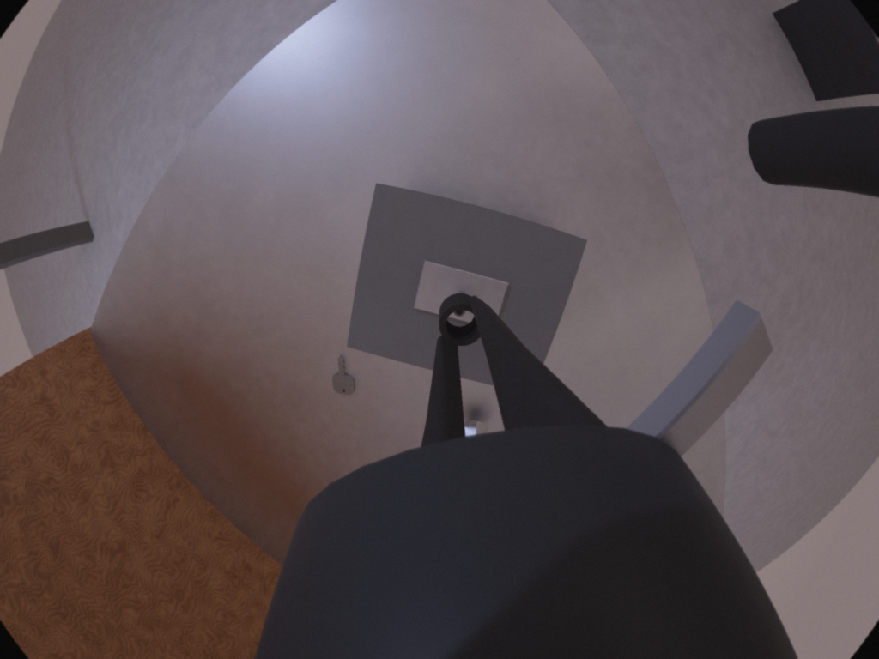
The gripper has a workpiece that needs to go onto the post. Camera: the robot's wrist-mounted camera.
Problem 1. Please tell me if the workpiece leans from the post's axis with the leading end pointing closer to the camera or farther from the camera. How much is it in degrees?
closer, 2 deg
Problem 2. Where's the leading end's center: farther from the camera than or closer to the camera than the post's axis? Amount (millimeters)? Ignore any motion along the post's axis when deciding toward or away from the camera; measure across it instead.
closer, 0.1 mm
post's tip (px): [459, 311]
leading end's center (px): [459, 312]
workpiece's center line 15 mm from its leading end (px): [461, 323]
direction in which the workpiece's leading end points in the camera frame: [0.00, -0.39, 0.92]
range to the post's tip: 17.4 cm
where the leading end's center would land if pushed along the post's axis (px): [460, 311]
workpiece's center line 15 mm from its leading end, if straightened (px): [458, 322]
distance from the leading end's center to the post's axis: 0.3 mm
